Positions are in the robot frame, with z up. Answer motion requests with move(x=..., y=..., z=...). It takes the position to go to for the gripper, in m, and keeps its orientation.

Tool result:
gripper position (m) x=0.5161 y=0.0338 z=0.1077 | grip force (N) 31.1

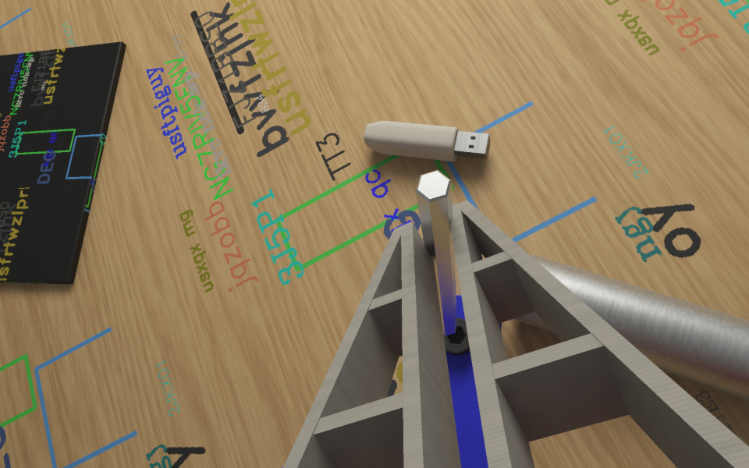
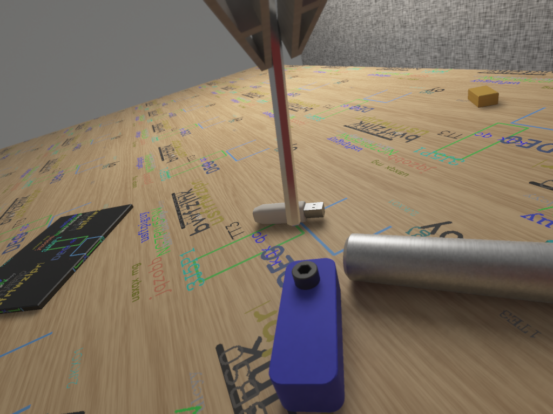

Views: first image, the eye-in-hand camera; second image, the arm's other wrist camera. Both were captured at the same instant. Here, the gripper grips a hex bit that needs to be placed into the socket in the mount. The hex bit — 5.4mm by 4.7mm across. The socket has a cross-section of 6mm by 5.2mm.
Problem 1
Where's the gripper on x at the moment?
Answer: 0.5161
